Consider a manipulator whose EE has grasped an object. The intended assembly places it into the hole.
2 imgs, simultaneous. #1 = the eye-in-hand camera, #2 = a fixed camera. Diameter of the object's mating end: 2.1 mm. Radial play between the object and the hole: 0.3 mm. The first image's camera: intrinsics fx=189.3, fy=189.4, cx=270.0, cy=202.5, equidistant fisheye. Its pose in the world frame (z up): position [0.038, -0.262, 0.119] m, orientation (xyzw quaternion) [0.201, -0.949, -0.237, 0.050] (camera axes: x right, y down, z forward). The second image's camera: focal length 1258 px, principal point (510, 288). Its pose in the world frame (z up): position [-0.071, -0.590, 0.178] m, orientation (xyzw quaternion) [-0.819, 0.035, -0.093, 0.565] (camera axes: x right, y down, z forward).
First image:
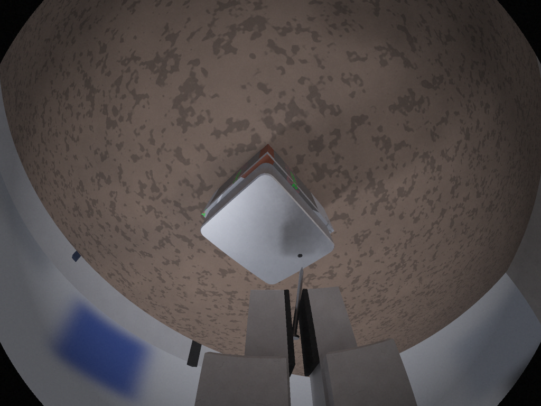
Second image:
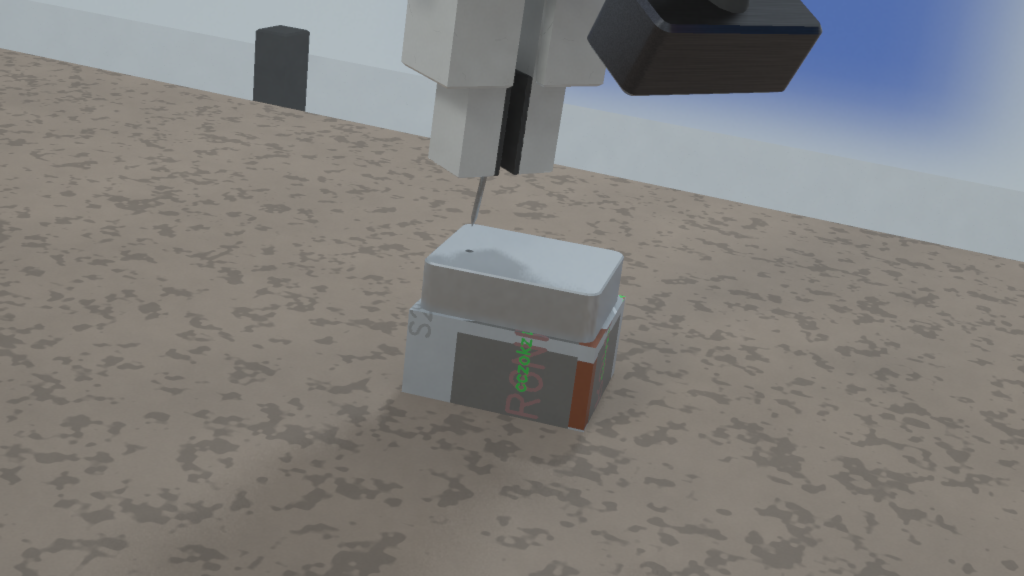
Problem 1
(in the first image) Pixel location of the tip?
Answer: (302, 267)
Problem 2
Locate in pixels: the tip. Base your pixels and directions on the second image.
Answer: (471, 226)
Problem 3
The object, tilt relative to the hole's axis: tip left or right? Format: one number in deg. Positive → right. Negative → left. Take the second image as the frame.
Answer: -8
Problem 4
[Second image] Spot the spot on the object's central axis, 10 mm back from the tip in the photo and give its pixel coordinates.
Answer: (479, 197)
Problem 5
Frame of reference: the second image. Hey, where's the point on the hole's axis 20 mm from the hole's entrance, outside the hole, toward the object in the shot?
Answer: (475, 192)
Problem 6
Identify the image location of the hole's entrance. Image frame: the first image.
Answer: (300, 255)
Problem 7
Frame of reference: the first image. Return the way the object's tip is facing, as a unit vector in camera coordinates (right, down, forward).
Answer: [0.19, -0.50, 0.84]
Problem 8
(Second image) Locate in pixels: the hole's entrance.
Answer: (469, 251)
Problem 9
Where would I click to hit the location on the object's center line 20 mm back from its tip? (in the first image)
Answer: (298, 300)
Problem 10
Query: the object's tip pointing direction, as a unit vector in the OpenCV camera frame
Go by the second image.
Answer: [-0.24, 0.95, 0.19]
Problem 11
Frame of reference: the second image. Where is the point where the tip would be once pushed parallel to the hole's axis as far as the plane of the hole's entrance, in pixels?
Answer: (469, 251)
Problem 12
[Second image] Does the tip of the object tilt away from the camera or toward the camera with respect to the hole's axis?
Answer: toward
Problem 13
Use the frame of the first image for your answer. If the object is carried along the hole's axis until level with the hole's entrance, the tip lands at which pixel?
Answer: (300, 255)
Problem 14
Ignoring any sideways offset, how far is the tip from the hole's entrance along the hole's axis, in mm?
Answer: 8.5 mm
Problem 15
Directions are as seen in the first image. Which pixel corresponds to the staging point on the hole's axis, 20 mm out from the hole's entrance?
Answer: (304, 284)
